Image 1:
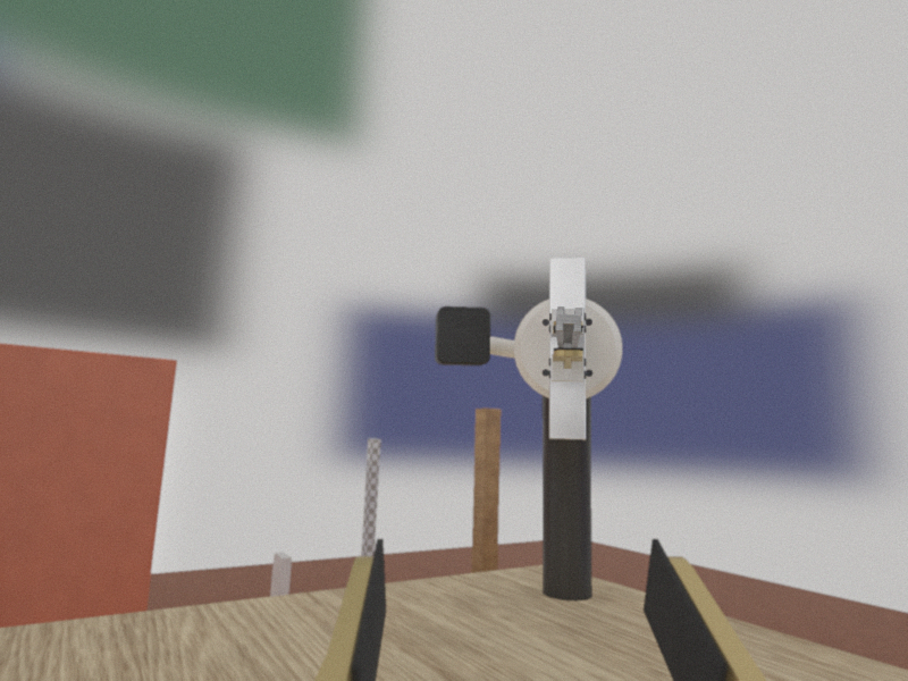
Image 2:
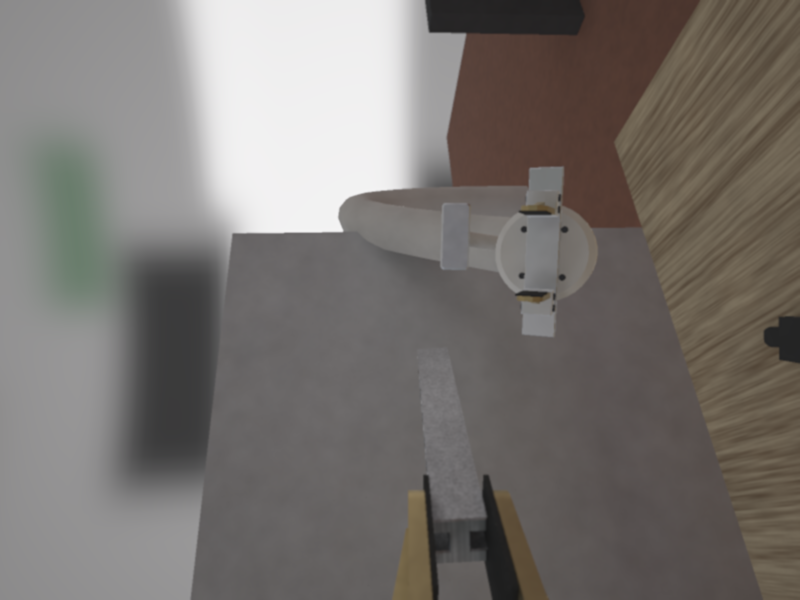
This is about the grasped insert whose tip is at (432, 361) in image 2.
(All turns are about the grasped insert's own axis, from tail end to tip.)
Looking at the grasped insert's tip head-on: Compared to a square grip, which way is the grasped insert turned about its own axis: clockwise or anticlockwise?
Clockwise
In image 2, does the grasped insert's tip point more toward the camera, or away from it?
Away
